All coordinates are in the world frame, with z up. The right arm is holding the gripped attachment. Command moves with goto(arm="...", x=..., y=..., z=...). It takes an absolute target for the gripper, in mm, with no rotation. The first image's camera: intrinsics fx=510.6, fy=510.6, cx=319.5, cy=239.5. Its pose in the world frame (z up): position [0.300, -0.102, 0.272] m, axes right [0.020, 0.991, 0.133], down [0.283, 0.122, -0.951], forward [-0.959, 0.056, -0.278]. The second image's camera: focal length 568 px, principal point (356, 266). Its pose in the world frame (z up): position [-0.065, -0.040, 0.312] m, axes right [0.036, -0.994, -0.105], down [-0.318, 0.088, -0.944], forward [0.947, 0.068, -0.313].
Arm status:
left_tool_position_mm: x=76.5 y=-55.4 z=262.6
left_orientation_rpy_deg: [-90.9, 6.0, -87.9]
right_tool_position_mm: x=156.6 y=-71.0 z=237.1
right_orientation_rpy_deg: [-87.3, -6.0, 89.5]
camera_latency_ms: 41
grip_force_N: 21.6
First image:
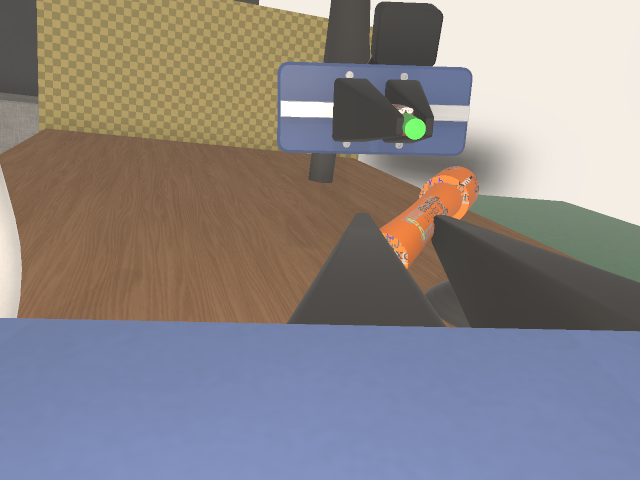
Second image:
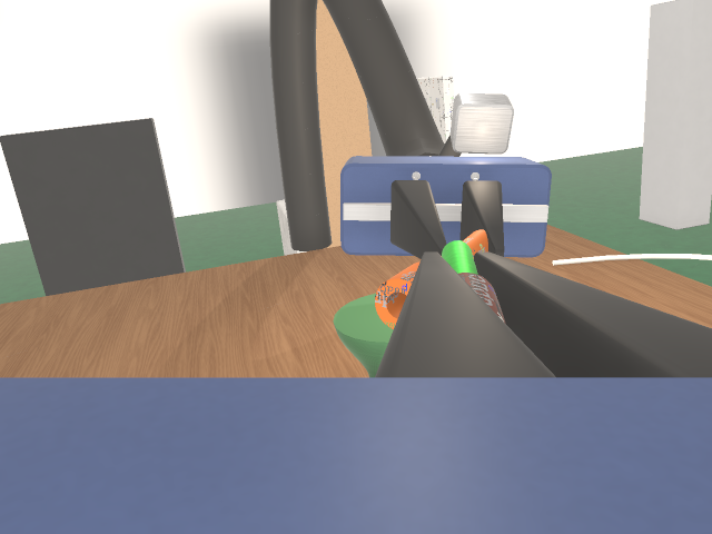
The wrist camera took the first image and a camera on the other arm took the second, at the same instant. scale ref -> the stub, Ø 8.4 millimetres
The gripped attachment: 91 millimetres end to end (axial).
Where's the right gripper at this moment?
x=156.6 y=-71.0 z=237.1
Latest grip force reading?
21.6 N
